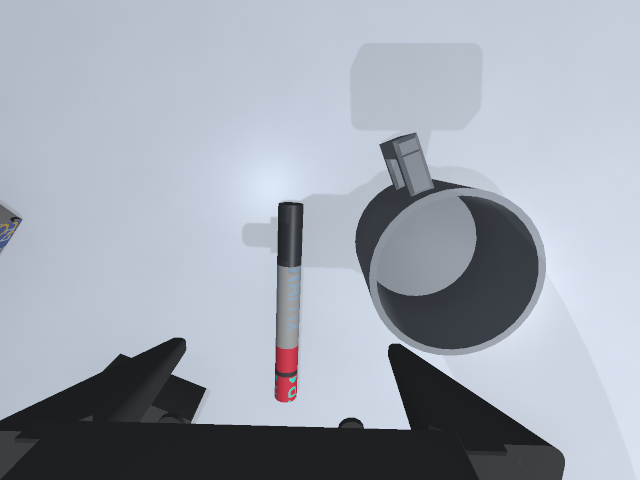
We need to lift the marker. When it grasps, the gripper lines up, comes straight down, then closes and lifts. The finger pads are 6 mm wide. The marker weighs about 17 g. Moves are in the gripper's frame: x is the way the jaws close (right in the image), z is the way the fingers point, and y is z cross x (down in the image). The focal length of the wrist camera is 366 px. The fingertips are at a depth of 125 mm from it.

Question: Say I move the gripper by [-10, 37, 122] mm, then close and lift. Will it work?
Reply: Yes
